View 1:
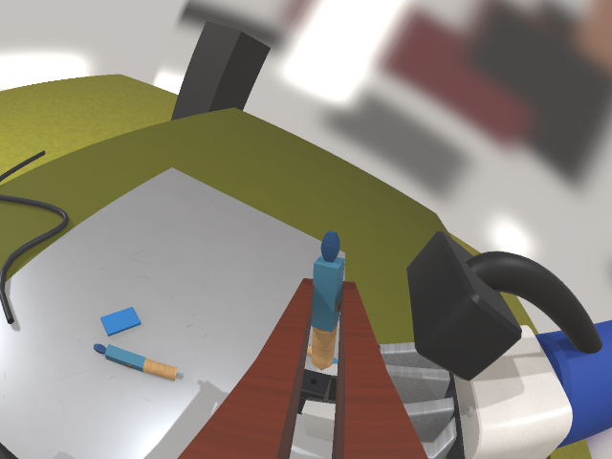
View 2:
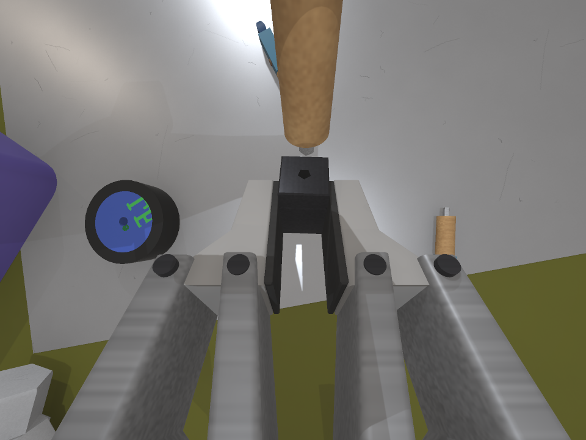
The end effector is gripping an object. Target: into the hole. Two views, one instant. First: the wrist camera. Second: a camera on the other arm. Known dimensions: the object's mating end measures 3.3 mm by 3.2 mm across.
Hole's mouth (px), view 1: (313, 381)
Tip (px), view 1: (321, 368)
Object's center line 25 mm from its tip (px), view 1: (324, 328)
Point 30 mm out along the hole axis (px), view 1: (317, 337)
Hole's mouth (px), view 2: (304, 174)
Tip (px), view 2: (306, 151)
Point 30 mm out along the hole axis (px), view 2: (308, 44)
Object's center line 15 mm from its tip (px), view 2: (306, 81)
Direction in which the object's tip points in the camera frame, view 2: [0.04, 0.49, 0.87]
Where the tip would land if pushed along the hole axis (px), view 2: (305, 182)
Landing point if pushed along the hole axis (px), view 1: (319, 382)

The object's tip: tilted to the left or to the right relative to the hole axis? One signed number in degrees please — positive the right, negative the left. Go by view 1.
1

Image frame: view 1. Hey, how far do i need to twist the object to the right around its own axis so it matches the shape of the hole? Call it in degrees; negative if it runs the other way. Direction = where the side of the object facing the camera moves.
6

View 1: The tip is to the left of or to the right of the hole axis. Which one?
Right

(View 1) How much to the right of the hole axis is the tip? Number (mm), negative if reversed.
3

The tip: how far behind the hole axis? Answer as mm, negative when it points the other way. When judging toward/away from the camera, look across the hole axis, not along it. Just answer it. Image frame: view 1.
0

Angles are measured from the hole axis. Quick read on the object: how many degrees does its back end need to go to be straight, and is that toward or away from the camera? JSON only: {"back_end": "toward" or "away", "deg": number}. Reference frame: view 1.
{"back_end": "away", "deg": 2}

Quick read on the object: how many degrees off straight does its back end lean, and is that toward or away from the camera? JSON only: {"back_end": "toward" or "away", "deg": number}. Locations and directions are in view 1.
{"back_end": "toward", "deg": 2}
